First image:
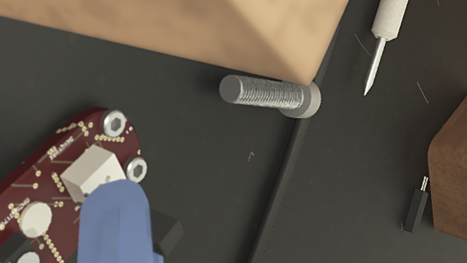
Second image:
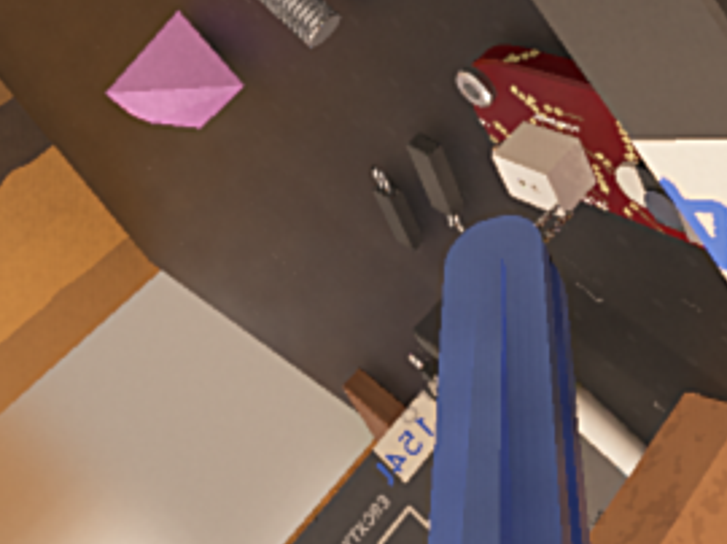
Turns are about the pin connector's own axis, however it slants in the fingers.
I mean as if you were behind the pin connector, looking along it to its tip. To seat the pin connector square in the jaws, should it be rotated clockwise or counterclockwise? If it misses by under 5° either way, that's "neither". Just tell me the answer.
neither
